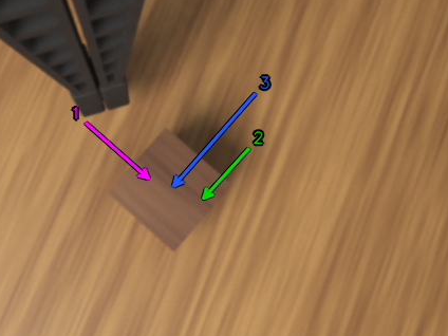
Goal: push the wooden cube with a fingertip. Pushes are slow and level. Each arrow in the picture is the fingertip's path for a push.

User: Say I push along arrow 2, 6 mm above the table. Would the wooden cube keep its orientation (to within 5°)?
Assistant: No
